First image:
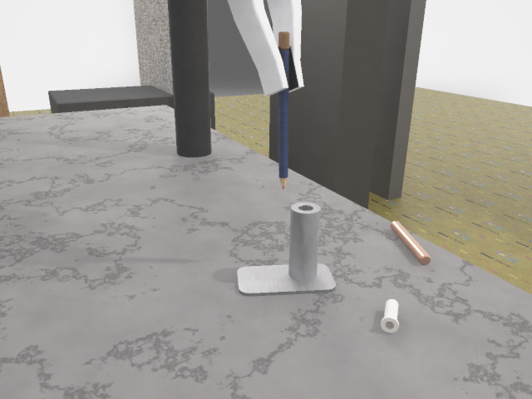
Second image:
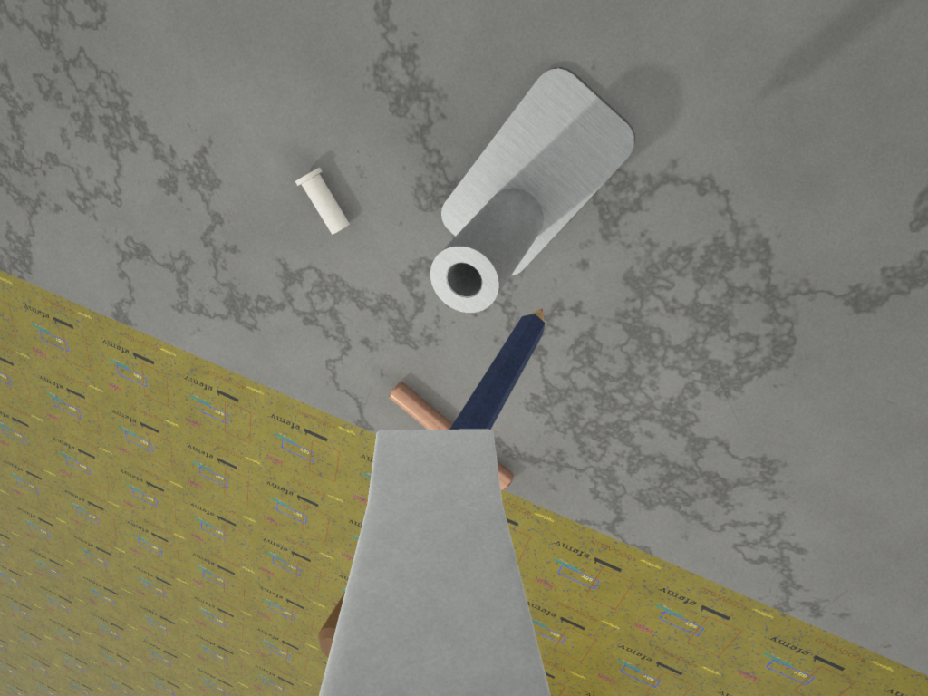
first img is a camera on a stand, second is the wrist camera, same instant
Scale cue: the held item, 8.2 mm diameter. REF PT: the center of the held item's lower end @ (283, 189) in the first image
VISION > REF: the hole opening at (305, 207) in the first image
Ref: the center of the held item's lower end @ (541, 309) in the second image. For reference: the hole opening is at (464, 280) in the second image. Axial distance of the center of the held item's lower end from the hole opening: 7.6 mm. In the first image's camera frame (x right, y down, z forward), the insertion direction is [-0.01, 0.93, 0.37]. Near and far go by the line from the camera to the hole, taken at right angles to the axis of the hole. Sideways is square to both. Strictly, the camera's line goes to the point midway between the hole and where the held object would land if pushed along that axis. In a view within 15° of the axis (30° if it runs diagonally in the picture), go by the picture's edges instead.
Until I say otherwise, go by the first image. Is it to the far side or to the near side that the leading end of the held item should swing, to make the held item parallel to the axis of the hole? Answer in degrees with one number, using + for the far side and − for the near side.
-2.1
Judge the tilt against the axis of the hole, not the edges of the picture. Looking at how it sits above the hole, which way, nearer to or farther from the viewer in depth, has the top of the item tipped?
Toward the viewer
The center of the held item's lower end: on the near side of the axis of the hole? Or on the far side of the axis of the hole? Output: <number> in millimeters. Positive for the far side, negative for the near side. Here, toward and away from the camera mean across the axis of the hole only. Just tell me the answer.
21
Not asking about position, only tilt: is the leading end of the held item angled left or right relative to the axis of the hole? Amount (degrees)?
right, 1.2 degrees
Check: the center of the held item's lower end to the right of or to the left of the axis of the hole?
left
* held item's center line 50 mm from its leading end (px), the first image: (283, 130)
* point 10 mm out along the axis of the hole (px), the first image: (306, 196)
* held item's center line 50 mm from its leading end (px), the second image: (490, 395)
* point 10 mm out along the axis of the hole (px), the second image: (453, 293)
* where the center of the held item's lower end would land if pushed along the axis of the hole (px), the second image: (547, 299)
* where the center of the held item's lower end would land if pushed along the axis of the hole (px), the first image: (283, 197)
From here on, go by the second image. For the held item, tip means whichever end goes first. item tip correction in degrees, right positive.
-1.6
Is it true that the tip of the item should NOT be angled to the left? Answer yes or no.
no
